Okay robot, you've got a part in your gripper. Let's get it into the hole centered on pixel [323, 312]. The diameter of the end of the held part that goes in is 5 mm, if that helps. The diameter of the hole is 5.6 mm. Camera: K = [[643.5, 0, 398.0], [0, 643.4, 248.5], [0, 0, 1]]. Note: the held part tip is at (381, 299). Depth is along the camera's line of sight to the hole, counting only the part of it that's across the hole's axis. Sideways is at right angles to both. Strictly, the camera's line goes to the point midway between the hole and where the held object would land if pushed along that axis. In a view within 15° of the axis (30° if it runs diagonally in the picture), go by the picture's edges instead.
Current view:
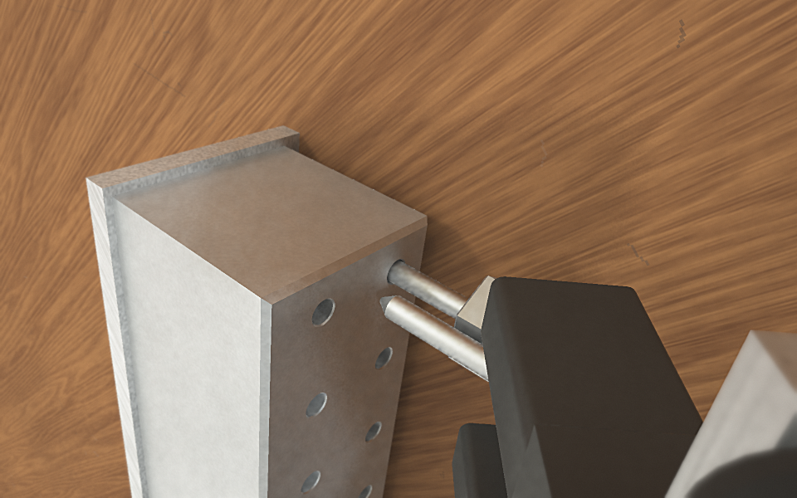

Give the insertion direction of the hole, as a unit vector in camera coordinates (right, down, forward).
[-0.76, -0.41, 0.50]
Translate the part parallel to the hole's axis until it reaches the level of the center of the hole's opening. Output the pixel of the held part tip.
(359, 286)
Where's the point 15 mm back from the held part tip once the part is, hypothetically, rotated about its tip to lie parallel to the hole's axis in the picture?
(442, 336)
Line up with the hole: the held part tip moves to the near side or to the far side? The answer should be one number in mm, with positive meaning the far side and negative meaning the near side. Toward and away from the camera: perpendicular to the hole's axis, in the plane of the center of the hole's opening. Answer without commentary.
-6.0
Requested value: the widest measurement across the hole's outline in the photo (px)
29
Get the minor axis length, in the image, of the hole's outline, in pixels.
16
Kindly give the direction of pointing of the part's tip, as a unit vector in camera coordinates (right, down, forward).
[-0.77, -0.42, 0.49]
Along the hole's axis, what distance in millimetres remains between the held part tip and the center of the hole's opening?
6.0 mm
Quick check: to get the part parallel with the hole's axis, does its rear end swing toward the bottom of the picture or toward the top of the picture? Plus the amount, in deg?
0°
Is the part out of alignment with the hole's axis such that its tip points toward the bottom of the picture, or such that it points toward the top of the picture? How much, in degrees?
0°
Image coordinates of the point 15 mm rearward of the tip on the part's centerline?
(442, 336)
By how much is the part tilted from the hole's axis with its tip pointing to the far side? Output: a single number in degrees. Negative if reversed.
-1
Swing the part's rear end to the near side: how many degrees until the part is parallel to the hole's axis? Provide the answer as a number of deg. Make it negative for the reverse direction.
1
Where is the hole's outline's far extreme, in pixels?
(330, 316)
